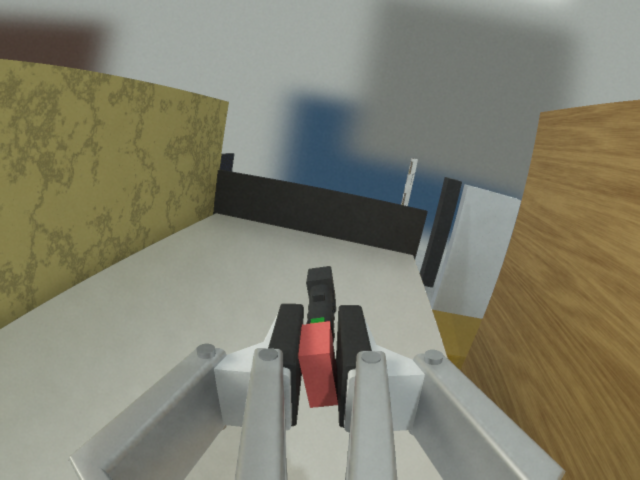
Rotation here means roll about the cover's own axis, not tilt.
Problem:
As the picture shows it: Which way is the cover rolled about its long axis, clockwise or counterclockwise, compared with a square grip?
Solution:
Counterclockwise
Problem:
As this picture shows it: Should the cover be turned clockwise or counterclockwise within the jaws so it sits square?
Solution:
Clockwise
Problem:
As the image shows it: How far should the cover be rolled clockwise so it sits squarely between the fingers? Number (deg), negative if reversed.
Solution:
10
